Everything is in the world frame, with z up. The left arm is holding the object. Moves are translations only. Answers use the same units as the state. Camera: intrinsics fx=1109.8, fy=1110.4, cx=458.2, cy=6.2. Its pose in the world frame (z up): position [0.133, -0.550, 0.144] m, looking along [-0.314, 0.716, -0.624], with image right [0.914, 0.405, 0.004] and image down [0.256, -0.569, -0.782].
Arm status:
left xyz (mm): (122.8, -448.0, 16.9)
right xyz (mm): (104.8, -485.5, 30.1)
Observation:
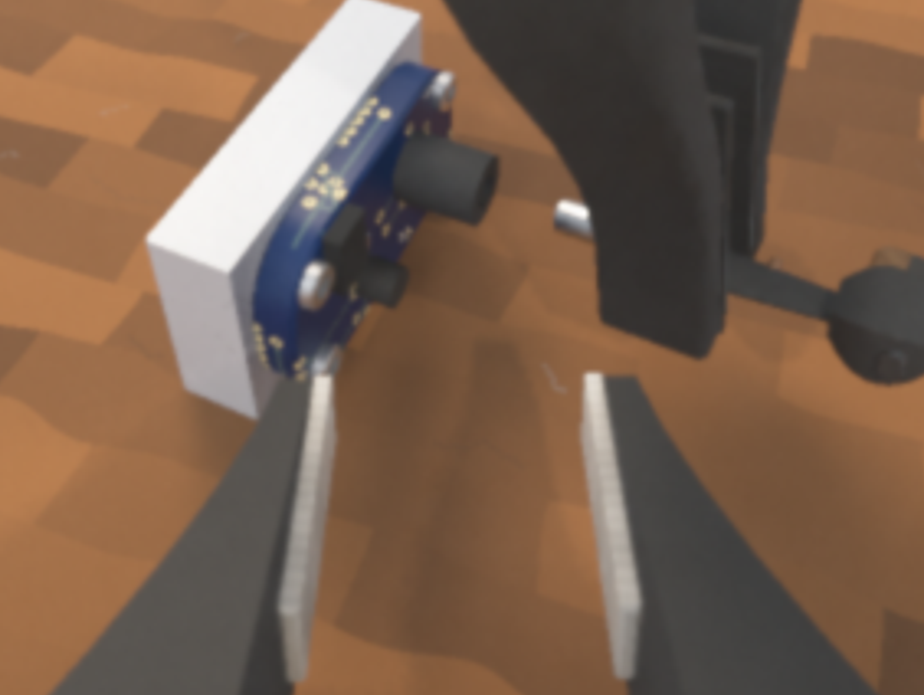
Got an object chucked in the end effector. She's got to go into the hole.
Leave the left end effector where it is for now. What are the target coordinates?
(122.8, -448.0, 16.9)
